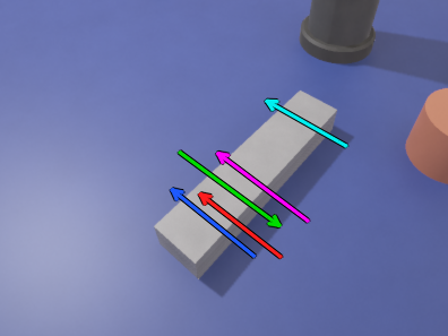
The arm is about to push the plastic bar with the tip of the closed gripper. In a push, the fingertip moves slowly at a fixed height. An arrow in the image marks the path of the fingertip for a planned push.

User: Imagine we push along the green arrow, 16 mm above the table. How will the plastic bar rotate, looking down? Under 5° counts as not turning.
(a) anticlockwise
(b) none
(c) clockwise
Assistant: a
